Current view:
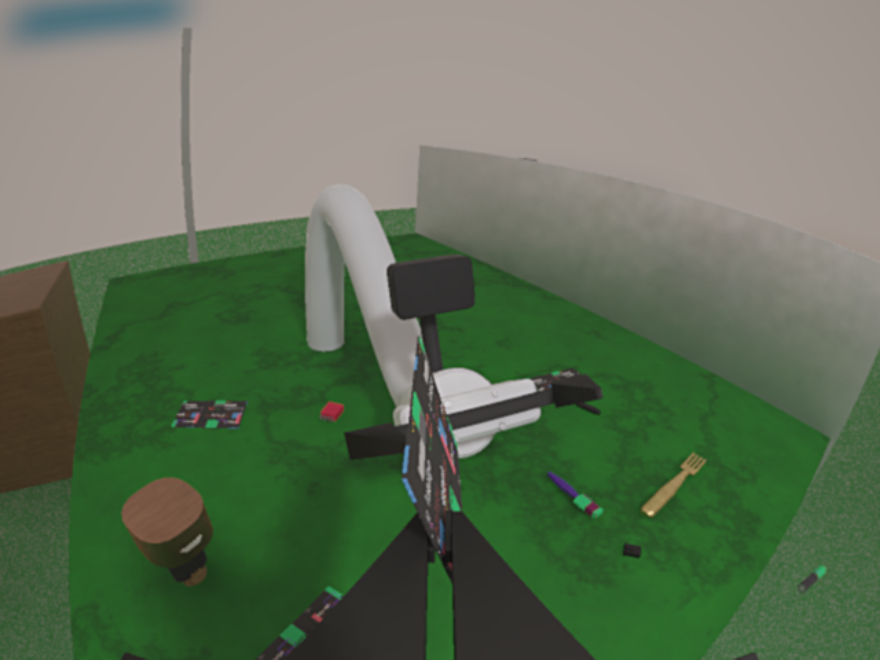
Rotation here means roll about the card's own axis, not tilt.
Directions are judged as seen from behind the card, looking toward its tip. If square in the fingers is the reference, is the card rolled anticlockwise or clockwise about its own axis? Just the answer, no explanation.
anticlockwise
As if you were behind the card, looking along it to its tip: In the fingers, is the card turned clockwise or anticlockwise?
anticlockwise
